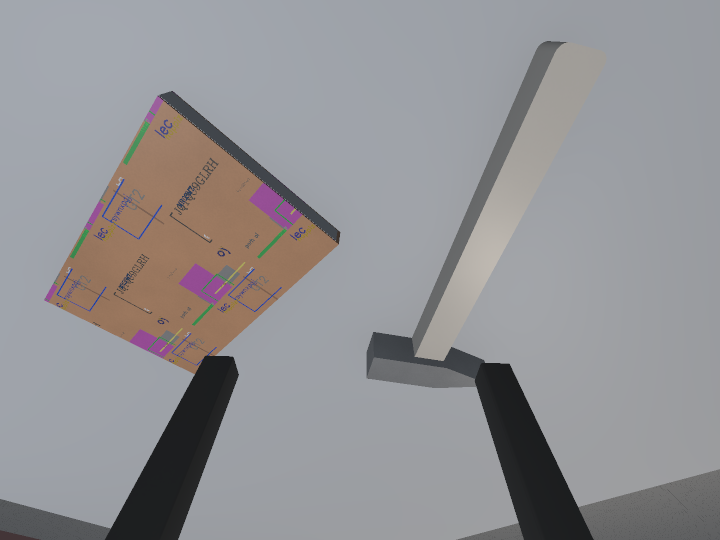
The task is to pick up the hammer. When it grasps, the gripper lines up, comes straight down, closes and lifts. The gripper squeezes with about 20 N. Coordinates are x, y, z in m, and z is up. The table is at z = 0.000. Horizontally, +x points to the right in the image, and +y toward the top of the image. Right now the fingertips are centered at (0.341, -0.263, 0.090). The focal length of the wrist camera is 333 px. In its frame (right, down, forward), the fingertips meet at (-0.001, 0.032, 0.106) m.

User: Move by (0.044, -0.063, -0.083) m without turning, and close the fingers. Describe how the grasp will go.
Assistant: It's held firmly, and lifts cleanly.
